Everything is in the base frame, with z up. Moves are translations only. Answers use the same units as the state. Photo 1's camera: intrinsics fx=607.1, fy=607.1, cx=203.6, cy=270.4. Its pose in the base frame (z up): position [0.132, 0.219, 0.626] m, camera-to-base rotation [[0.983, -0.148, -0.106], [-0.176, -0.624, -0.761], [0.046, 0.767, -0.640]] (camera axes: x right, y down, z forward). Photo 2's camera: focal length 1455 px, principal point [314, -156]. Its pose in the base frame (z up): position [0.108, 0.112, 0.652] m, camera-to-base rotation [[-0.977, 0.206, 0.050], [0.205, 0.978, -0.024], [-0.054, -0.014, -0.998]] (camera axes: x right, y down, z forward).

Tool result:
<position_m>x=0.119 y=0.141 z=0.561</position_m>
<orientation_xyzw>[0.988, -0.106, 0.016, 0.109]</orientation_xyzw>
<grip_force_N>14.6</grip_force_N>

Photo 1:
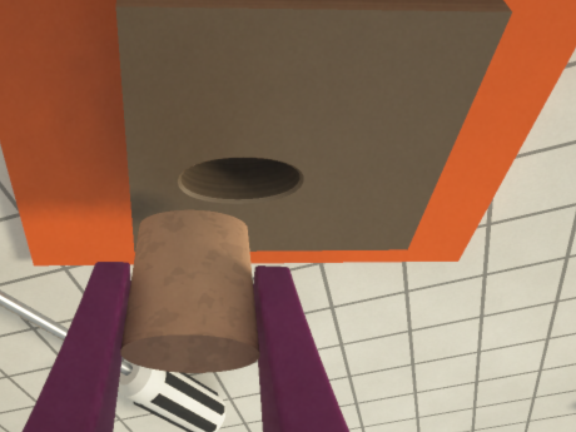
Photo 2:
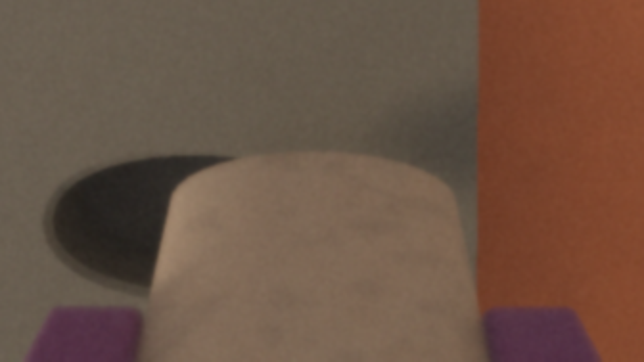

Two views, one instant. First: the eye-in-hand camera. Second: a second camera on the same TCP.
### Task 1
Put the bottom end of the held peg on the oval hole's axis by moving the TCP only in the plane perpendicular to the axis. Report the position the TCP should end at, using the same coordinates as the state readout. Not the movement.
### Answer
x=0.129 y=0.143 z=0.561

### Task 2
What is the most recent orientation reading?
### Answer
[0.988, -0.106, 0.016, 0.109]

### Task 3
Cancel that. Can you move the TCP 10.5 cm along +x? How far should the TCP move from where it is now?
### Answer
x=0.105 y=0.000 z=0.000
